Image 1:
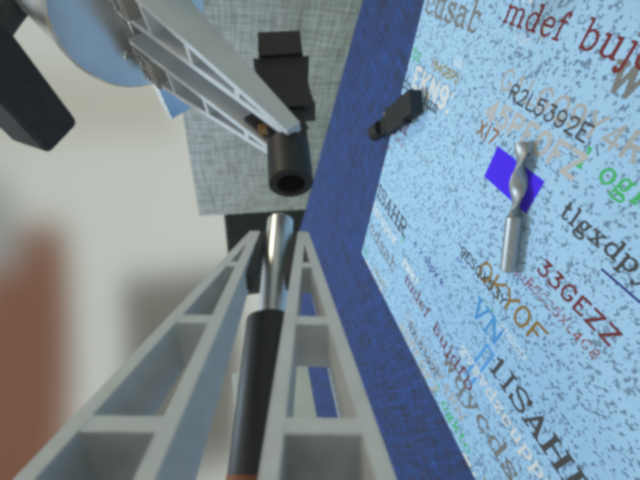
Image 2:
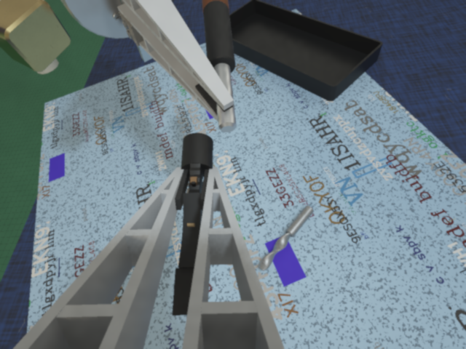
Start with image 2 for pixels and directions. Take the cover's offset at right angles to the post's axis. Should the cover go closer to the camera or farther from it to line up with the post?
Closer

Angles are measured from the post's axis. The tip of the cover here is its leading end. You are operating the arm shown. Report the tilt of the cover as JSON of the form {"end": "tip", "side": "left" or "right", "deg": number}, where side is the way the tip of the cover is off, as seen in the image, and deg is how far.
{"end": "tip", "side": "right", "deg": 4}

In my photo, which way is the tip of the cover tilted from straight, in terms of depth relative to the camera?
Away from the camera

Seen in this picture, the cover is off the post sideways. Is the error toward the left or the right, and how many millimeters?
Toward the left, 16 mm

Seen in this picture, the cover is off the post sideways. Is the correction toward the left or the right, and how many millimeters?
Toward the right, 16 mm
